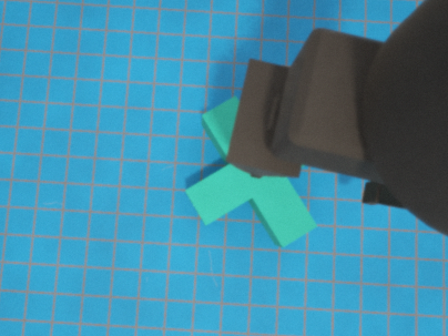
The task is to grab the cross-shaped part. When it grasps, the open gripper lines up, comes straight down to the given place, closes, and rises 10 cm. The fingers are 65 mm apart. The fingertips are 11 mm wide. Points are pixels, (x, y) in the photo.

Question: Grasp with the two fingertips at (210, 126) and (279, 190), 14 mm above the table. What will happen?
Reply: A finger hits the cross-shaped part on the way in.
